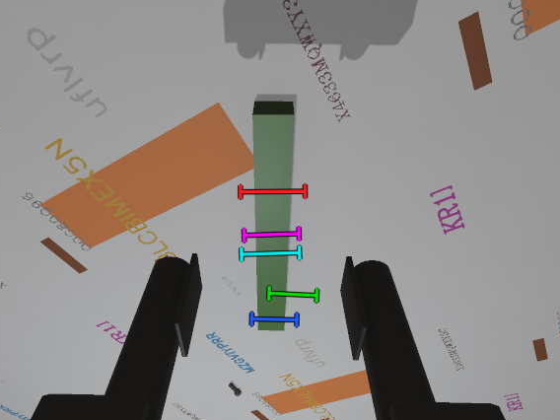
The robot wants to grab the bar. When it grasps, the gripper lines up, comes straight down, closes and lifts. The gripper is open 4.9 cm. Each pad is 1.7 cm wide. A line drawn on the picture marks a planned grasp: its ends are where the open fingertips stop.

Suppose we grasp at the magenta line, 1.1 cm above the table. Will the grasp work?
Yes
